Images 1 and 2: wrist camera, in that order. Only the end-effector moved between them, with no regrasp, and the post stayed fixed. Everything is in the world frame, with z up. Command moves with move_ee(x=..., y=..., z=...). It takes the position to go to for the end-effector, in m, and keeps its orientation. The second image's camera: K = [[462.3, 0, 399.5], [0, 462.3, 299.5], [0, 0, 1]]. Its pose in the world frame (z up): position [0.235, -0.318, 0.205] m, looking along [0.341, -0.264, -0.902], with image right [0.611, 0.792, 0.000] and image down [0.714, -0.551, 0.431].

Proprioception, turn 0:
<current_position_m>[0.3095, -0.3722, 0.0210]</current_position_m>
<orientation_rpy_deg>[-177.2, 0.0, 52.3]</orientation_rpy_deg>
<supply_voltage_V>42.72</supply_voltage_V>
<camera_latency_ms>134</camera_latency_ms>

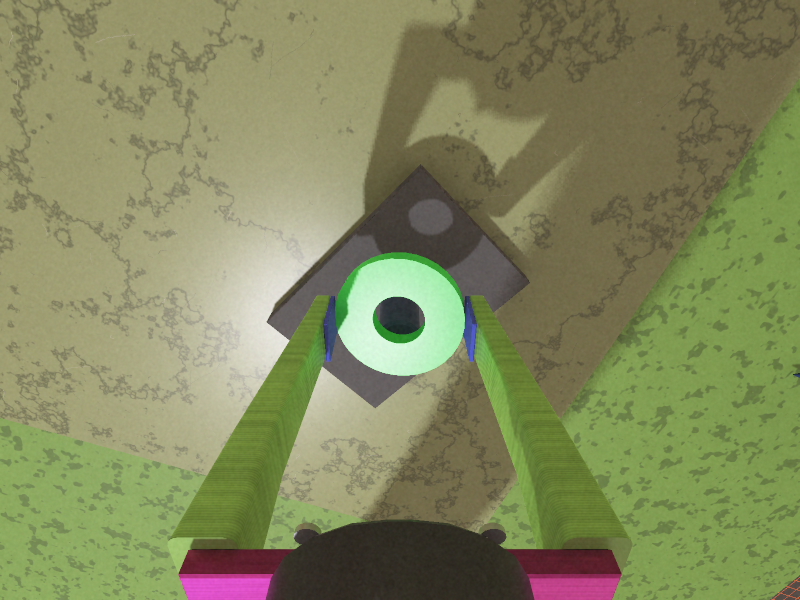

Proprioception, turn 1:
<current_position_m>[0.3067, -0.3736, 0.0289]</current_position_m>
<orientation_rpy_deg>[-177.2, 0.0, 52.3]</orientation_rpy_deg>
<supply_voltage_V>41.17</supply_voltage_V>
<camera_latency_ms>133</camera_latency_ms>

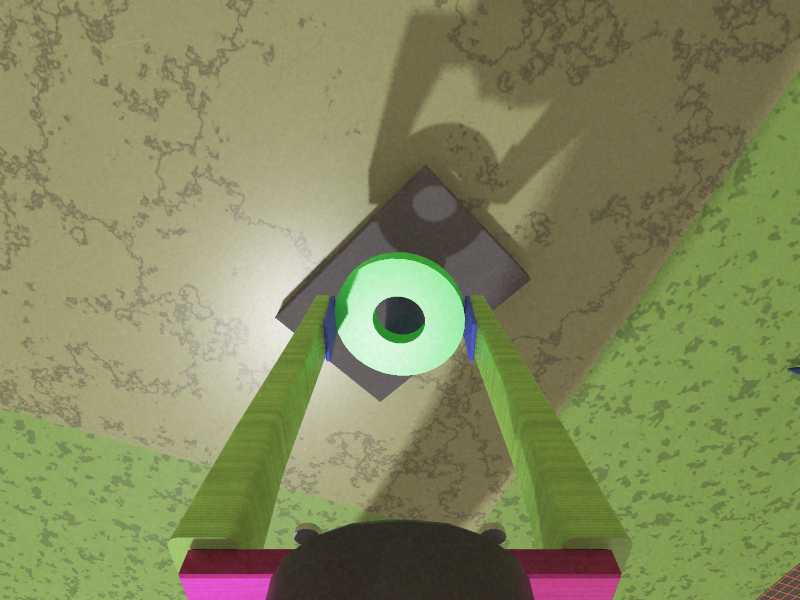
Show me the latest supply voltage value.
41.17 V
